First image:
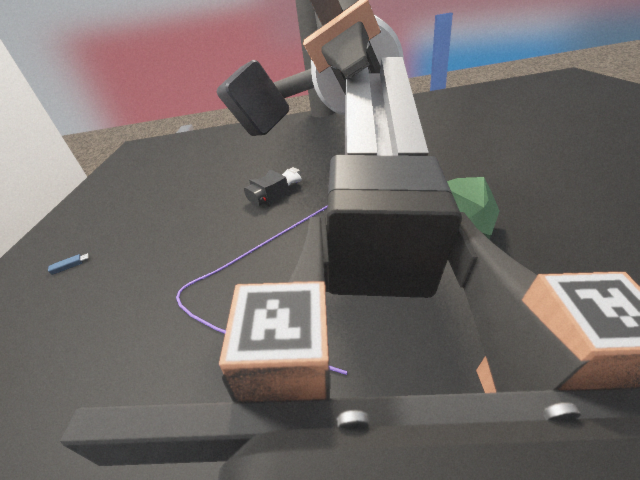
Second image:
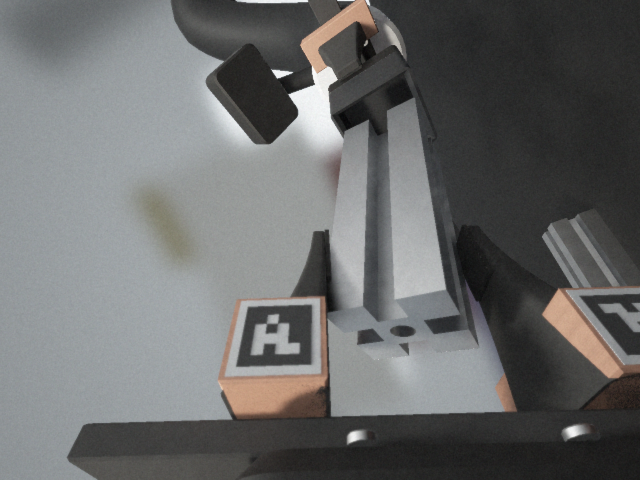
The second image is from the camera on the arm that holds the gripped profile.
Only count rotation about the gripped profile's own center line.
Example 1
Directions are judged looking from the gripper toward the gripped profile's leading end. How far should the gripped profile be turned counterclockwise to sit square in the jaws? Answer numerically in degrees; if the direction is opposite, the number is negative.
-30
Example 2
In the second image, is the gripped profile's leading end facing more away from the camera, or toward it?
away
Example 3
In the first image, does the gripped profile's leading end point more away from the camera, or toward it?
toward
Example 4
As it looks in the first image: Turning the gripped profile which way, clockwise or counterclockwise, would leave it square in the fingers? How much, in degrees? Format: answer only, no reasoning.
counterclockwise, 30°
